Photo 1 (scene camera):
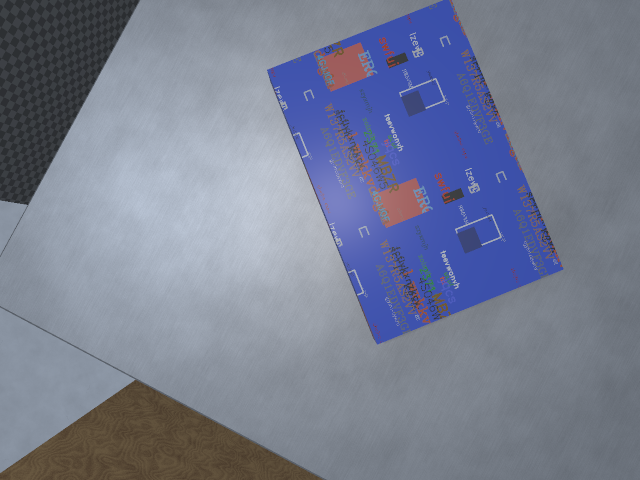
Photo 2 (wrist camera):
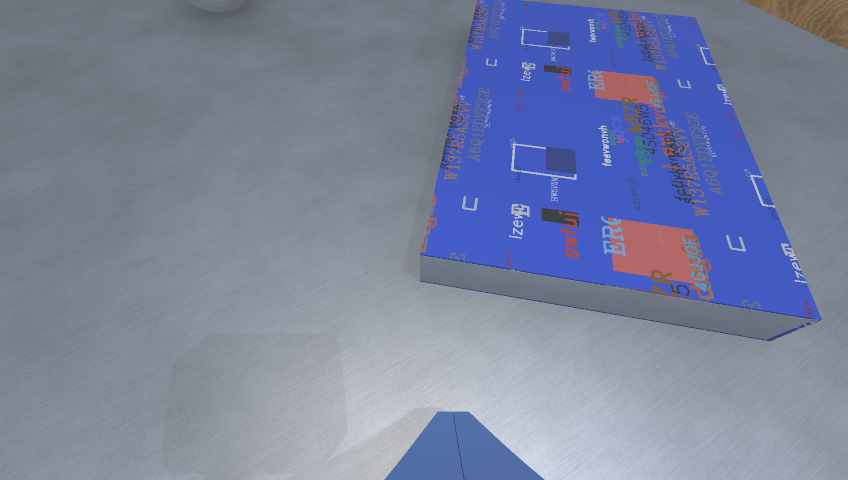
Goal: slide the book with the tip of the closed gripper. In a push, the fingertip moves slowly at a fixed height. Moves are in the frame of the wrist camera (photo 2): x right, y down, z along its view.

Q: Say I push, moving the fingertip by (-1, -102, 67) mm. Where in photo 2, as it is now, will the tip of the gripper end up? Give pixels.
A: (439, 152)

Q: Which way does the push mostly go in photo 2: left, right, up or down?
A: up

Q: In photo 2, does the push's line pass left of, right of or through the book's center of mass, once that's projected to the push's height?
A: Left of it

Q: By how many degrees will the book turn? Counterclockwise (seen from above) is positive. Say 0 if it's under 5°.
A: -21

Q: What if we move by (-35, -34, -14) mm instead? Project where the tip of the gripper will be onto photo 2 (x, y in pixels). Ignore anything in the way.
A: (330, 330)

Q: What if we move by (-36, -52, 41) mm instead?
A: (360, 254)
